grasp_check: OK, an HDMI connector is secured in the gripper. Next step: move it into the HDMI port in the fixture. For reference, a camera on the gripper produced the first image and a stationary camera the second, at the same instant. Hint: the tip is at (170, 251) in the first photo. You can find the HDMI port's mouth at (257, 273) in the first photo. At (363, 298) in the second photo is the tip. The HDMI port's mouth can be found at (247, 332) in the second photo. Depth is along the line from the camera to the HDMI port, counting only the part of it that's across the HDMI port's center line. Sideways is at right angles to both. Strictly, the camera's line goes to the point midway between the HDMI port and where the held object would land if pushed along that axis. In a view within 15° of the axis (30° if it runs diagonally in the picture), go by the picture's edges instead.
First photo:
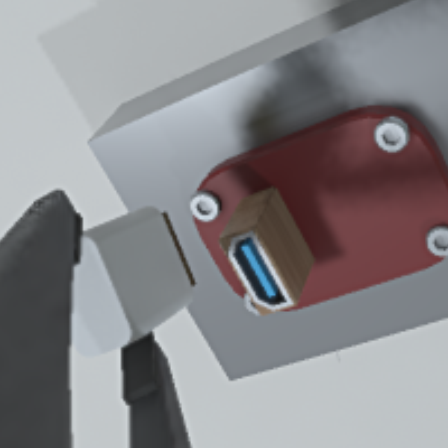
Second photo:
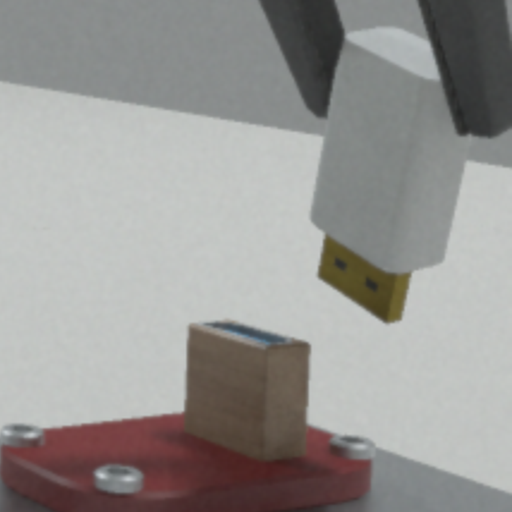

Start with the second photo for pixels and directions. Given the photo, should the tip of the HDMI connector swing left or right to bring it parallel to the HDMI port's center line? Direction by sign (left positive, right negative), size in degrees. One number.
-7
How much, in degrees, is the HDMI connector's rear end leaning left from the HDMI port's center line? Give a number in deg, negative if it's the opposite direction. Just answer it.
-7
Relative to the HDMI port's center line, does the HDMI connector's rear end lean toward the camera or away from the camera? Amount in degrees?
Toward, 18 deg
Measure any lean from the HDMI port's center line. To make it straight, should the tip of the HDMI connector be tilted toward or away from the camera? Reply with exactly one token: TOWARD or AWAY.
TOWARD
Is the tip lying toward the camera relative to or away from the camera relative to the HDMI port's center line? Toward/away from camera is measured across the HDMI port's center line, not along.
Toward
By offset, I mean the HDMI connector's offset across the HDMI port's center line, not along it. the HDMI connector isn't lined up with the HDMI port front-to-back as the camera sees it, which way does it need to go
back, away from the camera
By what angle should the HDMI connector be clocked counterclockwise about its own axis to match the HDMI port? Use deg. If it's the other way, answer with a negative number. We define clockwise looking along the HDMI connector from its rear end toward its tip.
0
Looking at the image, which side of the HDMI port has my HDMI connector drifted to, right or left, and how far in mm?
Right, 15.3 mm
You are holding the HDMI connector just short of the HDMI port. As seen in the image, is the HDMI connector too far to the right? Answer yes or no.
Yes
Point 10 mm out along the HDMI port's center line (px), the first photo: (243, 302)
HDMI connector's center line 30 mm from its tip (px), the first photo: (104, 287)
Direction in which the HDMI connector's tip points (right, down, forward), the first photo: [0.40, -0.17, 0.90]
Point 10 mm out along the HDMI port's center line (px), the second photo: (250, 263)
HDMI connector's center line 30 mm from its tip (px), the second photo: (402, 101)
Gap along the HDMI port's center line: 6.5 mm
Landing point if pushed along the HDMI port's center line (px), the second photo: (360, 344)
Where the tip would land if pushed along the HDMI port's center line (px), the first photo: (182, 234)
